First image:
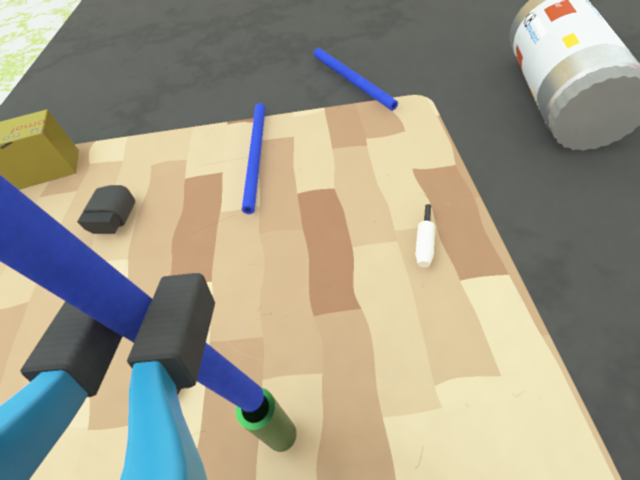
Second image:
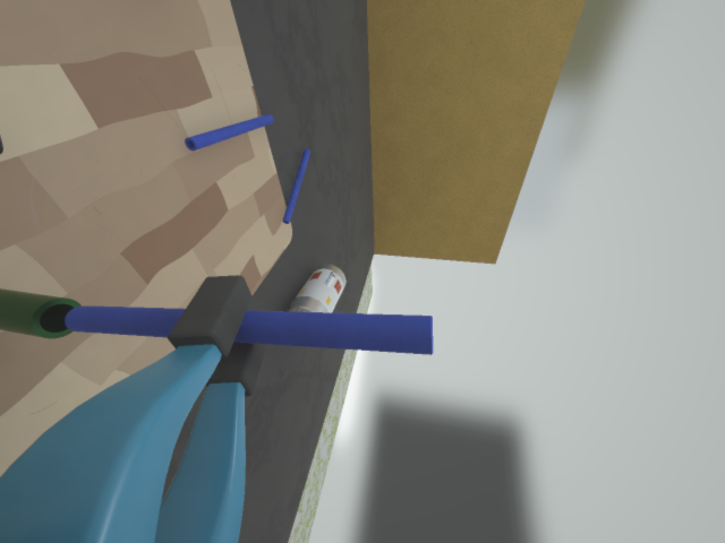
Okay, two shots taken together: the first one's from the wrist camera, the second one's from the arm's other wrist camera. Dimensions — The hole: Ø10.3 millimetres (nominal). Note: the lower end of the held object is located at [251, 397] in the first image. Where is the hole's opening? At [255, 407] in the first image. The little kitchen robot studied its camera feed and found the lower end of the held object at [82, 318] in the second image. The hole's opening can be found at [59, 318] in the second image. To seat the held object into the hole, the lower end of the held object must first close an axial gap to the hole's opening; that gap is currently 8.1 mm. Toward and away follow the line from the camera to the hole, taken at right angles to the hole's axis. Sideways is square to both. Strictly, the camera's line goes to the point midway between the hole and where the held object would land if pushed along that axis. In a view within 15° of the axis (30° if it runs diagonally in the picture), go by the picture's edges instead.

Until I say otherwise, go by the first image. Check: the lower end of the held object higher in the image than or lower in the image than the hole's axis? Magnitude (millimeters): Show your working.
Tip at [251, 397], hole at [255, 407]
Gap along the axis ≈ 8.1 mm
Pushed straight in, it lands at [256, 403]
Its miss has a component of 4.4 px up in the image
Scale that way ≈ 2.96 px/mm
Offset = 4.4 / 2.96 = 1.5 mm
Answer: 1.5 mm higher

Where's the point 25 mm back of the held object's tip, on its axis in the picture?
[219, 375]

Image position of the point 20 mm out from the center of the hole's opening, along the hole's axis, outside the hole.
[240, 392]

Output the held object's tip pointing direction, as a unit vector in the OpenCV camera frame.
[0.23, 0.59, 0.78]

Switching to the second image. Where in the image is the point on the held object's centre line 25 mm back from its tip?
[134, 321]

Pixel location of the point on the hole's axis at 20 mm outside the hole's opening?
[103, 325]

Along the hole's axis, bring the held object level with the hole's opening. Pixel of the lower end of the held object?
[64, 315]
